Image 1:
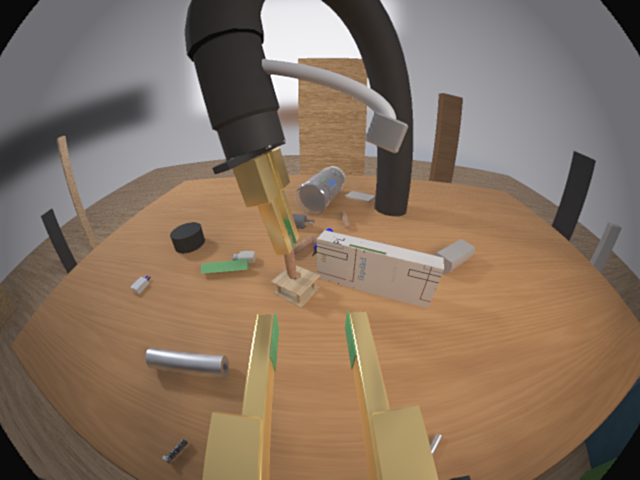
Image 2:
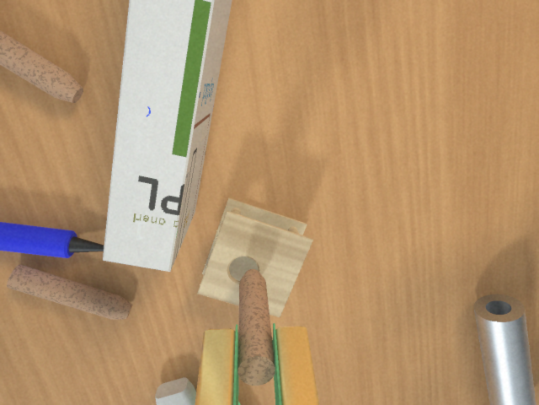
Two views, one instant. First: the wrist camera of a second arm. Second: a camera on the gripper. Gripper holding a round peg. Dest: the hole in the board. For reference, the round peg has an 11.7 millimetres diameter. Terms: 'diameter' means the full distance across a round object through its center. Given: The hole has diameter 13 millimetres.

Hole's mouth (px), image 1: (295, 275)
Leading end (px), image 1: (292, 276)
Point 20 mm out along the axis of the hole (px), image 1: (294, 262)
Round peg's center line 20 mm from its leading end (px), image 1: (290, 263)
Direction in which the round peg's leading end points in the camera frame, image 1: [0.05, 0.84, 0.53]
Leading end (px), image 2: (252, 276)
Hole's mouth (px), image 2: (243, 270)
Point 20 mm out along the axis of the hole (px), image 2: (242, 294)
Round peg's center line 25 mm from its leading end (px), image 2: (253, 310)
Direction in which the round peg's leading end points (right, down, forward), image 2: [-0.07, -0.34, 0.94]
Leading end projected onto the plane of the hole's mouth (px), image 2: (252, 275)
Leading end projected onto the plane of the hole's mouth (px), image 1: (292, 277)
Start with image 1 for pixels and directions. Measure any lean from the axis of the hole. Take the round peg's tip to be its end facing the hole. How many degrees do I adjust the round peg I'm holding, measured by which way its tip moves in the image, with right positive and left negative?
-2.6°
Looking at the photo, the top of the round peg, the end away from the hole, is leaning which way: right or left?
left
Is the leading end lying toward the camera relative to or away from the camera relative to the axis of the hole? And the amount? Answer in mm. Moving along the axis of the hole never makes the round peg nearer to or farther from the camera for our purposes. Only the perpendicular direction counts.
Toward, 2.7 mm
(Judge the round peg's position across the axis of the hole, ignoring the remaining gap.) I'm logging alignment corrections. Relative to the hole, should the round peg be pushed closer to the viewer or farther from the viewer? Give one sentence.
It should be pushed farther from the viewer.
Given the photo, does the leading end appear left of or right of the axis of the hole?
Left
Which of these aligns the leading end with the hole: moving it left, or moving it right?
Right
